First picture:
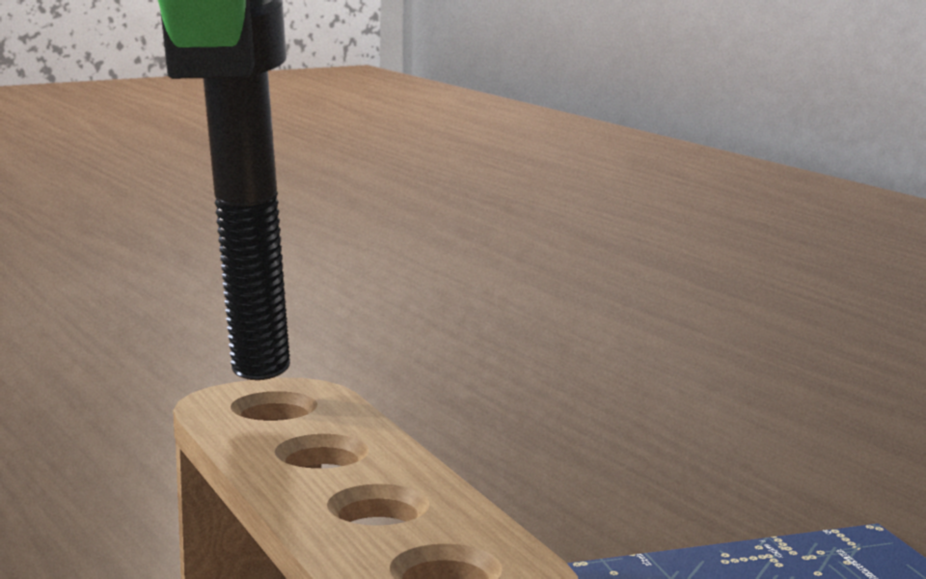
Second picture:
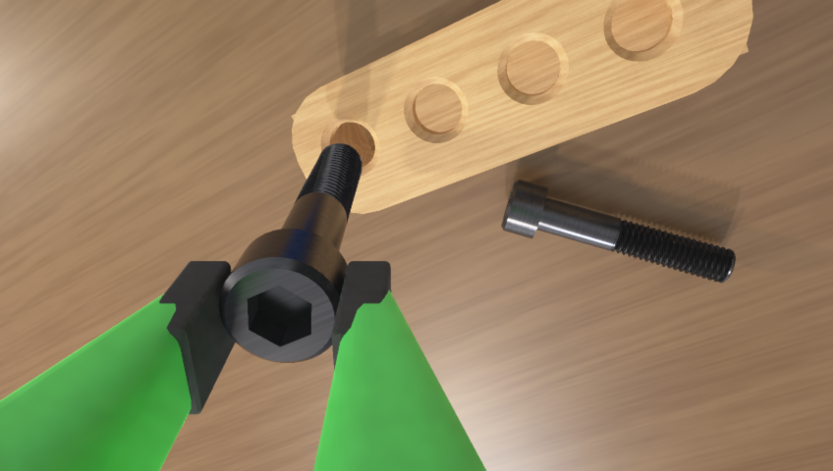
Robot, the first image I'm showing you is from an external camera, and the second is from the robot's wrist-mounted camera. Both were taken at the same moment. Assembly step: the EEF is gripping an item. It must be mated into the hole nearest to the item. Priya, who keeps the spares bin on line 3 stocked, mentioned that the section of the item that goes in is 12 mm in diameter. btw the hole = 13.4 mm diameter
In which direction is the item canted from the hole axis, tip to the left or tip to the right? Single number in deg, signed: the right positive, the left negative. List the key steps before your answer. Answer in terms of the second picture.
Tip at x=340, y=163
50 mm back along its center line: x=308, y=244
If it were straight, that would be at x=250, y=234
The difference has a component of 54.3 px to the right
At about 4.97 px/mm, that's 54.3 / 4.97 = 10.9 mm
Its rear end leans asin(10.9 / 50) = 13° that way, so its tip points to the left
Answer: -13
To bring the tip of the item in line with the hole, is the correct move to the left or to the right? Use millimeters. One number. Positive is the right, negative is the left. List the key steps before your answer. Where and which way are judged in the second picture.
Tip at x=340, y=163, hole at x=350, y=147
Gap along the axis ≈ 8.3 mm
Pushed straight in, it lands at x=350, y=155
Its miss has a component of 0.4 px to the right
Scale that way ≈ 3.42 px/mm
Offset = 0.4 / 3.42 = 0.1 mm
Answer: -0.1
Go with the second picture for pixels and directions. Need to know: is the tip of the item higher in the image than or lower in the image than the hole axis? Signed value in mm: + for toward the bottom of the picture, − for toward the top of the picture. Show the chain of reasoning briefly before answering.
Tip at x=340, y=163, hole at x=350, y=147
Gap along the axis ≈ 8.3 mm
Pushed straight in, it lands at x=350, y=155
Its miss has a component of 8.5 px toward the bottom of the picture
Scale that way ≈ 3.51 px/mm
Offset = 8.5 / 3.51 = 2.4 mm
Answer: +2.4
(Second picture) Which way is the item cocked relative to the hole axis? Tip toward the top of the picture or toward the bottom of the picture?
up
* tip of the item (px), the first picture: x=261, y=366
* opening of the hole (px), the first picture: x=274, y=405
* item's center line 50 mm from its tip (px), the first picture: x=240, y=130
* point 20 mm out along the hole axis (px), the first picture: x=272, y=309
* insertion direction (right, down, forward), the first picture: [-0.02, 0.96, 0.27]
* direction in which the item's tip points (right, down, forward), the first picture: [0.01, 0.88, 0.47]
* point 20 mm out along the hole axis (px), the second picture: x=323, y=166
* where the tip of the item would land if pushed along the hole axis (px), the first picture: x=261, y=405
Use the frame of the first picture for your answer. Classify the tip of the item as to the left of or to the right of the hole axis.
left
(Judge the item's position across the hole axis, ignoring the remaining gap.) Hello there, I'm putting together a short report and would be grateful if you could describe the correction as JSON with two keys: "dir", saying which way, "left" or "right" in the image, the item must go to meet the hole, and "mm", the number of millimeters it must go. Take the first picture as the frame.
{"dir": "right", "mm": 2.4}
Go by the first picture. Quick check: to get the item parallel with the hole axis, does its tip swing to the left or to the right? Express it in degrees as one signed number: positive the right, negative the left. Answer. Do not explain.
-3
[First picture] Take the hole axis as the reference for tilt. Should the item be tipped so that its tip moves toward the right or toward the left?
Its tip should move toward the left.
